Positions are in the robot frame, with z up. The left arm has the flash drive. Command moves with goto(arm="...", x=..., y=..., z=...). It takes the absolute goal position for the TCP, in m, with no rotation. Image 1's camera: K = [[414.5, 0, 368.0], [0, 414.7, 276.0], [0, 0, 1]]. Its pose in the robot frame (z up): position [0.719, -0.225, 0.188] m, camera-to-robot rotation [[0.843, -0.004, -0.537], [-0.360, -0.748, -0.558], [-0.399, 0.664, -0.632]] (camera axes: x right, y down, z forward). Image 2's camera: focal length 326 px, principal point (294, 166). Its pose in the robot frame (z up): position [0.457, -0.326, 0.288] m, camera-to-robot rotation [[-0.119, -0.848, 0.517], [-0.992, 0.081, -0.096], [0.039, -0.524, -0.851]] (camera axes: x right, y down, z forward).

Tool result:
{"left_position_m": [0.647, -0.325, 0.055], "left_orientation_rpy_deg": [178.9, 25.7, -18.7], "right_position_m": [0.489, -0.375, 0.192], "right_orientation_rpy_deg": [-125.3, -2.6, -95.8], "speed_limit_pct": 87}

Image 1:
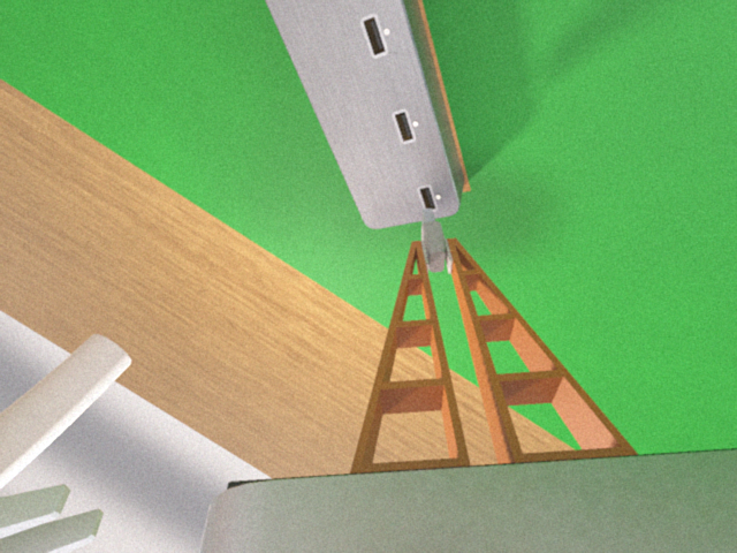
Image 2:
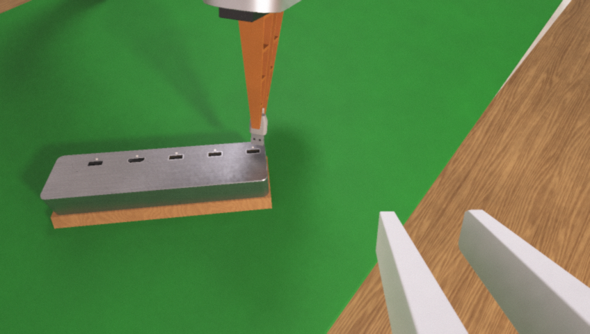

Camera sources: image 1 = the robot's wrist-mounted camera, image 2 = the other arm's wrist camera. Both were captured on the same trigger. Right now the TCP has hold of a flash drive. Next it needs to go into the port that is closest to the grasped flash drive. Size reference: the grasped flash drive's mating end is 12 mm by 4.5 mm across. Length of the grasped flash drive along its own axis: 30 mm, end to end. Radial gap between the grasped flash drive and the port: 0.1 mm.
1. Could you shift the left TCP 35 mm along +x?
goto(arm="left", x=0.682, y=-0.325, z=0.055)
